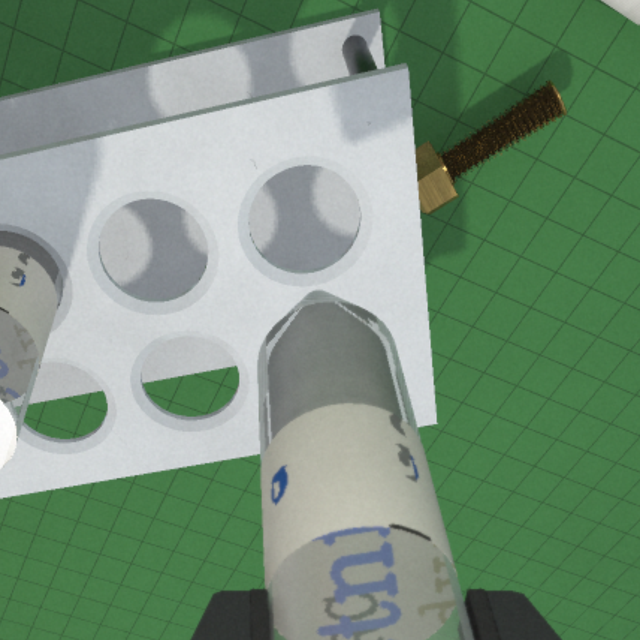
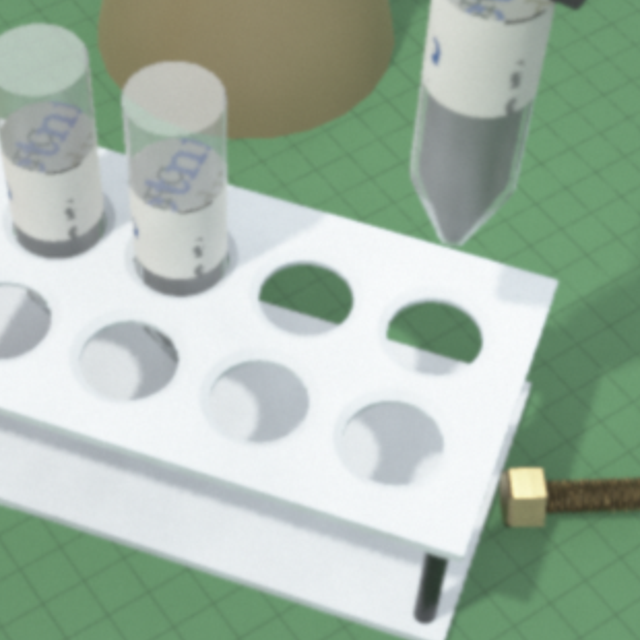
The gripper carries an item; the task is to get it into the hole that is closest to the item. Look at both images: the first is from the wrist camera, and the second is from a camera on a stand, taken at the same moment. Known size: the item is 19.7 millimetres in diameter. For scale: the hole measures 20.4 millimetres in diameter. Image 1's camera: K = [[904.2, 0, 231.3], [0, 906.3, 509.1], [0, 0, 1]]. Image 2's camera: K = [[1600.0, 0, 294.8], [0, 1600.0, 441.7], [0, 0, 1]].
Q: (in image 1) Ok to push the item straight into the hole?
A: Yes. It's lined up and straight, so push it straight in.
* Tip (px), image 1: (317, 304)
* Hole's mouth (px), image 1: (305, 224)
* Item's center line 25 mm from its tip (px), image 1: (331, 394)
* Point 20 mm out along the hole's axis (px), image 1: (312, 275)
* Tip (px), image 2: (452, 237)
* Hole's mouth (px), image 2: (435, 331)
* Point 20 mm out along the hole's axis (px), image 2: (446, 269)
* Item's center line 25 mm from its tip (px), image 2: (468, 145)
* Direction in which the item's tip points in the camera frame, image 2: [-0.03, 0.55, 0.83]
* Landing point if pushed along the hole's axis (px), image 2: (436, 331)
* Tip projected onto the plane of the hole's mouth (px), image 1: (305, 224)
